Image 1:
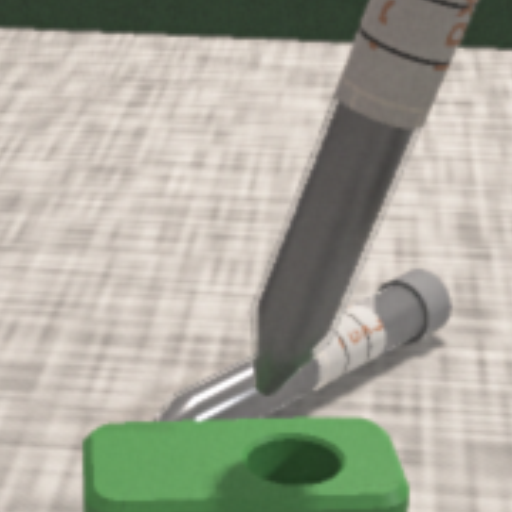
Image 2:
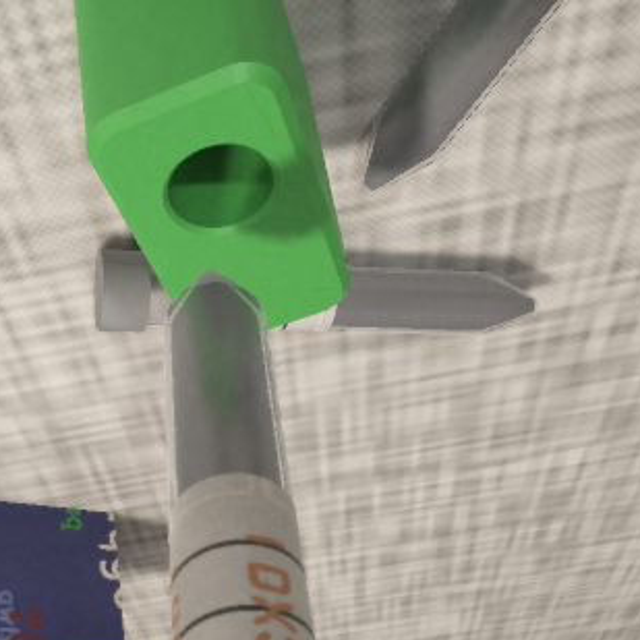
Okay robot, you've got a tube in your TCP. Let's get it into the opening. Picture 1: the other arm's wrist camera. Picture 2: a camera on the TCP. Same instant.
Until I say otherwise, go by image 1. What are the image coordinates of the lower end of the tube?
[264, 389]

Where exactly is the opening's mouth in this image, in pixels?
[293, 458]

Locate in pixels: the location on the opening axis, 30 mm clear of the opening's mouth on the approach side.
[301, 309]

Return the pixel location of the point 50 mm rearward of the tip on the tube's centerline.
[365, 141]

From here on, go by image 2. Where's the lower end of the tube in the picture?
[209, 278]

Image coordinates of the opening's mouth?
[221, 191]

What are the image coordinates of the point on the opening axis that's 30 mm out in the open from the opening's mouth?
[245, 341]

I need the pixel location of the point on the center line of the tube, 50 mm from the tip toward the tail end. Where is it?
[229, 487]

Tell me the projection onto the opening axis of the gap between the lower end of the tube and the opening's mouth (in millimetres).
12 mm

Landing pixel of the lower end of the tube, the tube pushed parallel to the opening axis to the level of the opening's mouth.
[201, 224]

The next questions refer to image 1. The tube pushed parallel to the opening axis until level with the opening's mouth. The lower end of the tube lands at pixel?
[261, 445]

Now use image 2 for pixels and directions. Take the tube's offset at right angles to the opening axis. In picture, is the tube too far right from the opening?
No

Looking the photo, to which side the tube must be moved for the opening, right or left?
Right

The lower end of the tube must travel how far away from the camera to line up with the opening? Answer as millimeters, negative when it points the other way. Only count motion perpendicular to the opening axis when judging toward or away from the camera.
-6

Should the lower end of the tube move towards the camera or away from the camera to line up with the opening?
Towards

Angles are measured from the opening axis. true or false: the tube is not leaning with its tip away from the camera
false

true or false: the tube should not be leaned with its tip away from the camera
true

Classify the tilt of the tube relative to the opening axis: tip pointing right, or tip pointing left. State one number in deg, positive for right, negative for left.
1

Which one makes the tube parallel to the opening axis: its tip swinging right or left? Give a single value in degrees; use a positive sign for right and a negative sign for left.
-1

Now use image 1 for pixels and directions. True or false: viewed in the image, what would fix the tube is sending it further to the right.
True

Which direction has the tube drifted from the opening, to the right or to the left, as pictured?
It has drifted to the left.
